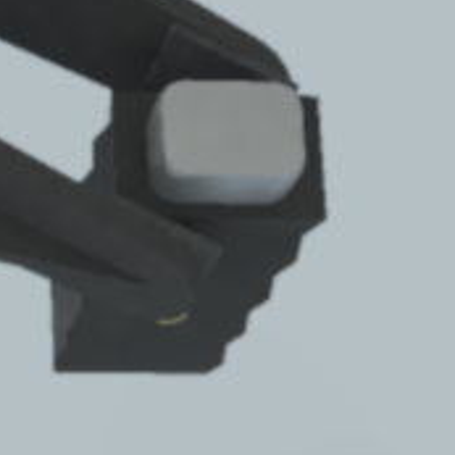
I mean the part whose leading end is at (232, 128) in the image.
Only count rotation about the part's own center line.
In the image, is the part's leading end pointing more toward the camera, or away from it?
Toward

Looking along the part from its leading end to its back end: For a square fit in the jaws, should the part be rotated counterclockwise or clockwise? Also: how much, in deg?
27 degrees clockwise

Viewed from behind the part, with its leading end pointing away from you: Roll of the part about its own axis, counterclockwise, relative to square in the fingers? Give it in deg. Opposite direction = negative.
-27
